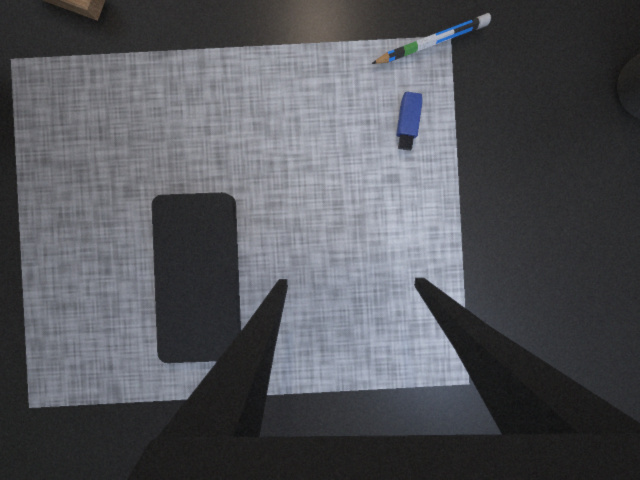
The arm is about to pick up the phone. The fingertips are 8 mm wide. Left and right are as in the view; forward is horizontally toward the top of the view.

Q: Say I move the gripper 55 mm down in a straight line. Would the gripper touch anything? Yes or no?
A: Yes
